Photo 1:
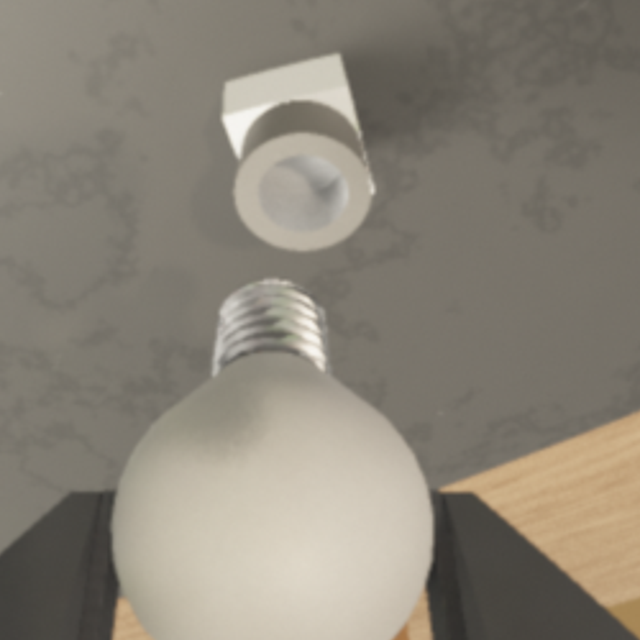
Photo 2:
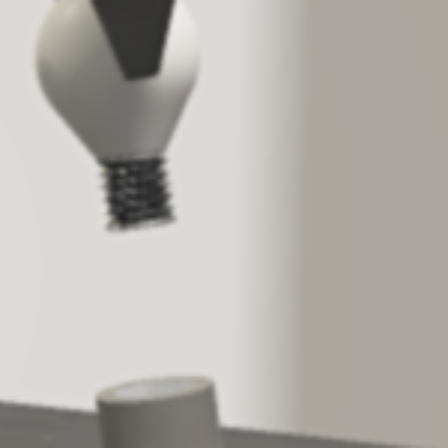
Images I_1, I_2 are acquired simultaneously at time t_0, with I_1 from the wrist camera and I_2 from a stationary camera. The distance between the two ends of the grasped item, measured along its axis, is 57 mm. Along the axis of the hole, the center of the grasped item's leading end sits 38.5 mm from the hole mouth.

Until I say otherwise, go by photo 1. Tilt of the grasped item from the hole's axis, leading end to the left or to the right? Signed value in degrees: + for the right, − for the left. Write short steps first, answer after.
Leading end at [271, 319]
50 mm back along its center line: [272, 620]
If it were straight, that would be at [261, 621]
The difference has a component of 11.0 px to the right
At about 9.23 px/mm, that's 11.0 / 9.23 = 1.2 mm
Its back end leans asin(1.2 / 50) = 1° that way, so its leading end points to the left
Answer: -1

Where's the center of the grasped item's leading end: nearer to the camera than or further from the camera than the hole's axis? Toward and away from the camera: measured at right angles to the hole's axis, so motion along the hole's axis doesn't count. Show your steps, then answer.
Photo 1: leading end at [271, 319], hole at [303, 194]
Photo 2: leading end at [141, 225], hole at [154, 388]
Let g be the gap along the axis, d the offset away from photo 1's camera, and s the offset to the right in photo 1
s ≈ -5.5 mm
In photo 1 it looks 19.3 mm out along the axis: 0.48 g + 0.88 d + 0.04 s = 19.3
In photo 2 it looks 37.0 mm out along the axis: 0.98 g + 0.03 d + 0.17 s = 37.0
Solving: g = 38.7 mm, d = 1.1 mm
Answer: Further

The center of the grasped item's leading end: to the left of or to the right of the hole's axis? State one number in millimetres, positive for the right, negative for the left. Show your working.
Leading end at [271, 319], hole at [303, 194]
Gap along the axis ≈ 38.5 mm
Pushed straight in, it lands at [275, 199]
Its miss has a component of 27.3 px to the left
Scale that way ≈ 4.97 px/mm
Offset = 27.3 / 4.97 = 5.5 mm
Answer: -5.5
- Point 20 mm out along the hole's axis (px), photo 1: [304, 248]
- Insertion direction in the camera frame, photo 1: [0.02, -0.79, 0.61]
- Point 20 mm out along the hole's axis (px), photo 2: [142, 303]
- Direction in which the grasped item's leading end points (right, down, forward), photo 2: [0.16, 0.98, 0.09]
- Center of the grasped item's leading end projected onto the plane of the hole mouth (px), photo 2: [164, 391]
